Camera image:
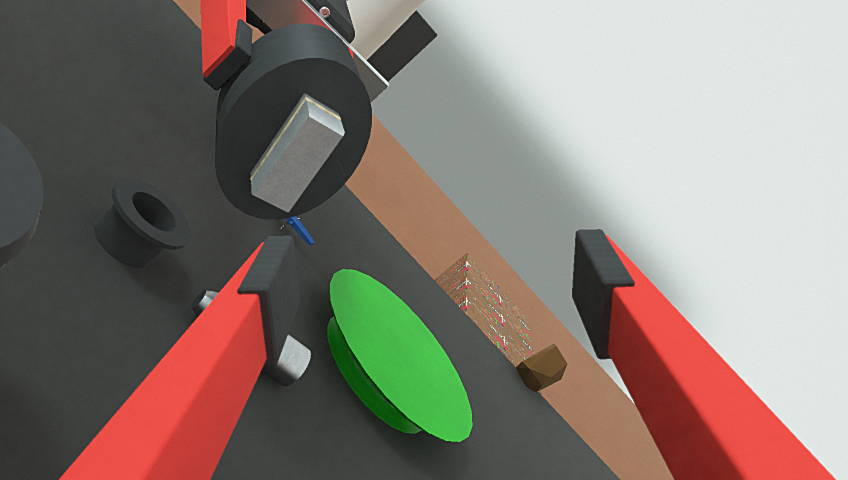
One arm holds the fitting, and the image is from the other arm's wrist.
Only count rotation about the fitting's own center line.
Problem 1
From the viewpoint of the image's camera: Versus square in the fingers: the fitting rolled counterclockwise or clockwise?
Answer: Counterclockwise
